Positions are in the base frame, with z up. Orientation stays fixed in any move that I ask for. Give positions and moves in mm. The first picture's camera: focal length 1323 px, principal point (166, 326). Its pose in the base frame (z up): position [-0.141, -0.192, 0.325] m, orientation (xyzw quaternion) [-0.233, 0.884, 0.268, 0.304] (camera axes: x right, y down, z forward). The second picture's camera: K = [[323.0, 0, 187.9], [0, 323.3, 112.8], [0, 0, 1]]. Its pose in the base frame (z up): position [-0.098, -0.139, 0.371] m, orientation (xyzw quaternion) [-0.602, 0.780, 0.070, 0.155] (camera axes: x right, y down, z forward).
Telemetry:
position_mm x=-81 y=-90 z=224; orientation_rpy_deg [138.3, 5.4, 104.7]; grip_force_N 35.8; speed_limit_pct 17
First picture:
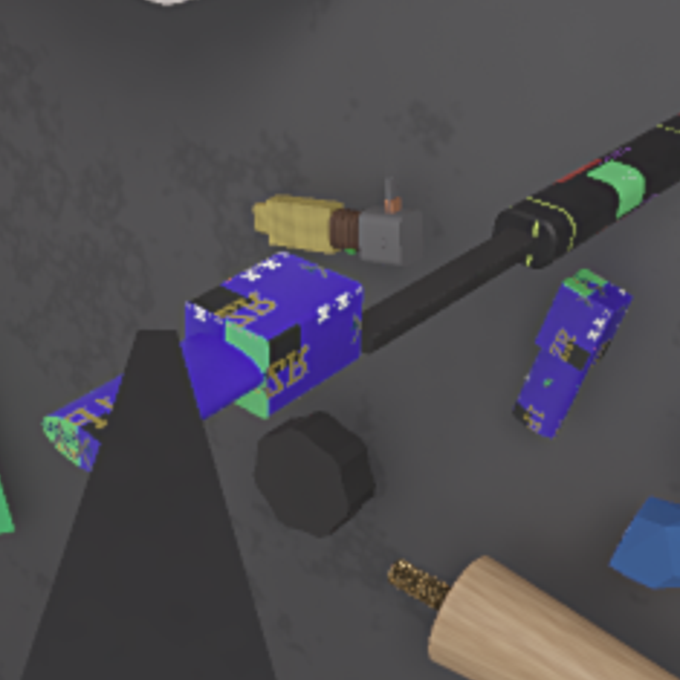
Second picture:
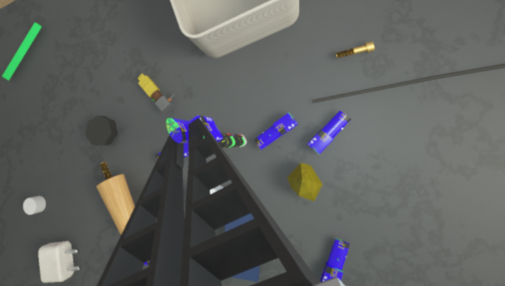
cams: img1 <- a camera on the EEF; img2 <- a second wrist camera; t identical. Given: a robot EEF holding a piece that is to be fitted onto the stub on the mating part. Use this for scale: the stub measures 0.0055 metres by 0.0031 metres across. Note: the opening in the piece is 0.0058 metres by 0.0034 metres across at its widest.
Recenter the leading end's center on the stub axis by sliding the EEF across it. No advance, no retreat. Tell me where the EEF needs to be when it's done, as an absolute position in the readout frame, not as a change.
x=-83 y=-81 z=224
